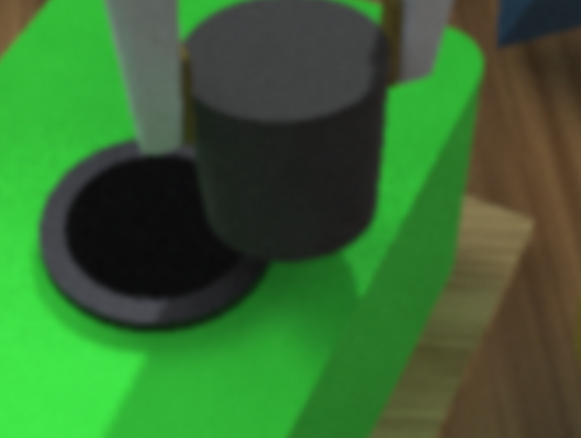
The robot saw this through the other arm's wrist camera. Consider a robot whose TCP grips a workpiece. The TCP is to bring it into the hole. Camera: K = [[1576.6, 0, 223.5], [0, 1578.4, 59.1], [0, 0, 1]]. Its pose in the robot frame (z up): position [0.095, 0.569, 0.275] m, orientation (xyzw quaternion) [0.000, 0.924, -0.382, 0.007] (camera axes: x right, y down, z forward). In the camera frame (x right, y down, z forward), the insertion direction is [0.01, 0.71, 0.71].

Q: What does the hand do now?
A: Tilt the workpiece's tail end 3° right and 9° to the near side, pivoting on its bottom. Shift the workpiece 22.4 mm left and 1.4 mm to the far side. Then guide it straight in.

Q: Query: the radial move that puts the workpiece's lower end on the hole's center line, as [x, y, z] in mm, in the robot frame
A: [22.4, -0.9, 0.0]

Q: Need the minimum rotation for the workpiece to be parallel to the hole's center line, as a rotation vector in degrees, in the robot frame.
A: [-8, -3, 0]

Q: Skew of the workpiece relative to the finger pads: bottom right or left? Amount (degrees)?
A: 0°

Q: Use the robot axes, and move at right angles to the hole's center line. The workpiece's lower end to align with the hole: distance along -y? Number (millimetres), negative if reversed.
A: 0.9

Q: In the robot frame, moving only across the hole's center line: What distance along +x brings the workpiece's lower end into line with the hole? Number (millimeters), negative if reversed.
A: 22.4

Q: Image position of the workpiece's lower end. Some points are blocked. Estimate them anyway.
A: (292, 202)

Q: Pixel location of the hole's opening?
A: (157, 224)

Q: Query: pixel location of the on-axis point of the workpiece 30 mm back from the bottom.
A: (283, 55)

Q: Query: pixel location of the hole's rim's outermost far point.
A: (158, 153)

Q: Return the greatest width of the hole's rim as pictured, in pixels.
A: 187 px

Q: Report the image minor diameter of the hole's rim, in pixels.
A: 145 px

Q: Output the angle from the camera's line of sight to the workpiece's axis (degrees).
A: 48°

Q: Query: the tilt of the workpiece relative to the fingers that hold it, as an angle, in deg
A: 9°

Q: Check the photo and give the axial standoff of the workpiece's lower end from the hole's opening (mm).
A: 6.5 mm

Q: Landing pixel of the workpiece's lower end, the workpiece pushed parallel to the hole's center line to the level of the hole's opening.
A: (291, 227)

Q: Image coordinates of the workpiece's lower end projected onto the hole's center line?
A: (155, 198)
